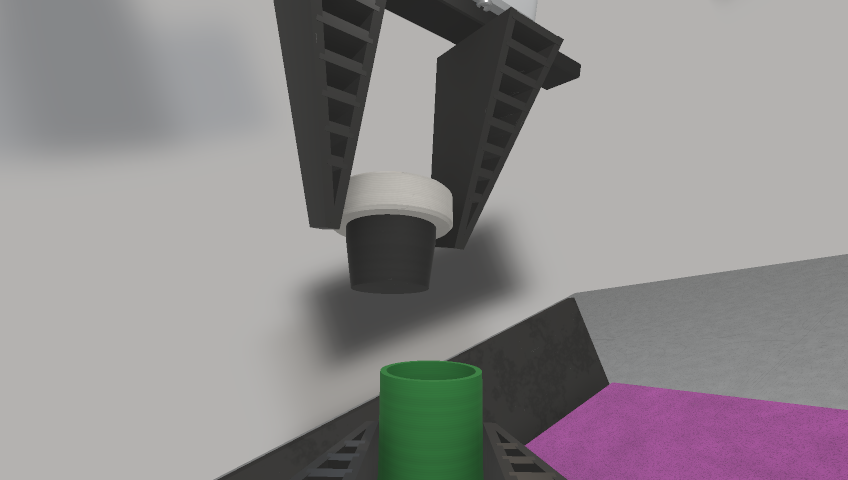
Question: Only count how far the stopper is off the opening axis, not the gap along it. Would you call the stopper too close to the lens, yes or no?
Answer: Yes
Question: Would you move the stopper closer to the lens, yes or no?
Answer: No
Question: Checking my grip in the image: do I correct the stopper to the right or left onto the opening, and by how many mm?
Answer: Right, 12.6 mm
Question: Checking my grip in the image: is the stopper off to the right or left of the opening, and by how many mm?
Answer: Left, 12.6 mm
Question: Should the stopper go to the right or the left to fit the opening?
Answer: It should go to the right.
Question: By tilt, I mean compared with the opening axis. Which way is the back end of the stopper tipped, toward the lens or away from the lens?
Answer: Away from the lens
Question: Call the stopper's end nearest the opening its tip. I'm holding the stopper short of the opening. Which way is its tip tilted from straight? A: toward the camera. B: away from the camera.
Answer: A
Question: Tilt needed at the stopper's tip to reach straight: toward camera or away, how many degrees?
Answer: Away, 8°
